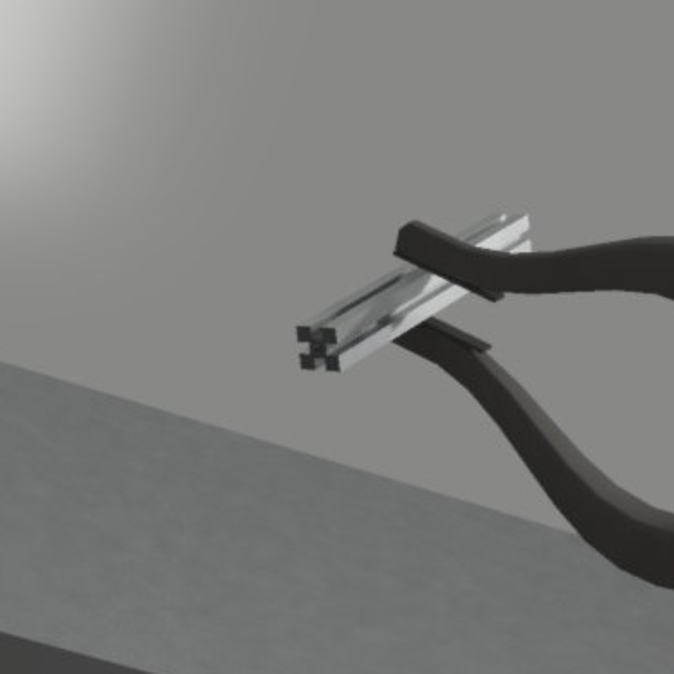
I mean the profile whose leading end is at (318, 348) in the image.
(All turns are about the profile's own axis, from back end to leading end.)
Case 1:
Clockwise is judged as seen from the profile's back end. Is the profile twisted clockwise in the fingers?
Yes

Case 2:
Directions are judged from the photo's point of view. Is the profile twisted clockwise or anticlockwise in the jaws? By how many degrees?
Anticlockwise, 20 deg

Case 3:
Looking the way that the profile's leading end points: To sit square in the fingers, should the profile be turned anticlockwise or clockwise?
Anticlockwise

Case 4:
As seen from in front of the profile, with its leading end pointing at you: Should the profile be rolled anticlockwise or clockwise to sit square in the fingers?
Clockwise
